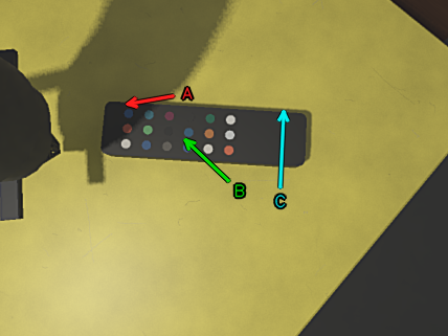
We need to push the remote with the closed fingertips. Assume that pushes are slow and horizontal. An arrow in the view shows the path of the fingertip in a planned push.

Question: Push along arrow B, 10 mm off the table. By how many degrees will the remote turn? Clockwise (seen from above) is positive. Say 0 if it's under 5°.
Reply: 8
